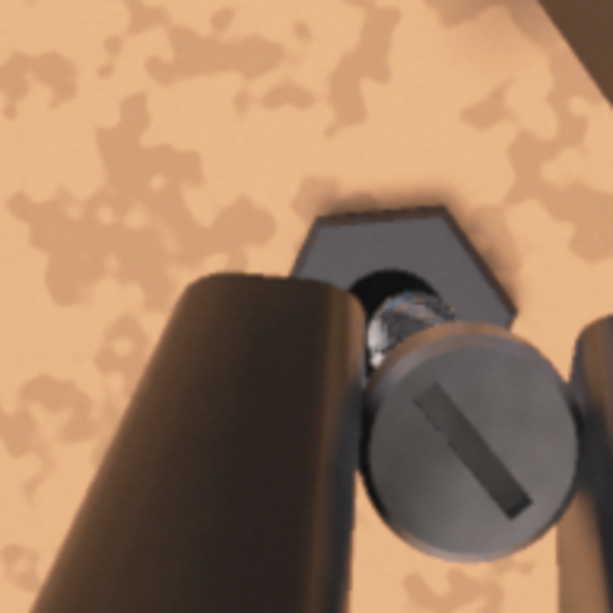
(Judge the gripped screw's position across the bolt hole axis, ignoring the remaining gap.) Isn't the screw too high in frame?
Yes

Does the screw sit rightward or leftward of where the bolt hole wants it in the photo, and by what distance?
Rightward, 1 mm

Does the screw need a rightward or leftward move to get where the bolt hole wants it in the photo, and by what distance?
Leftward, 1 mm

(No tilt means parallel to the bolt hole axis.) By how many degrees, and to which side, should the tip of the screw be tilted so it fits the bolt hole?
3° to the right
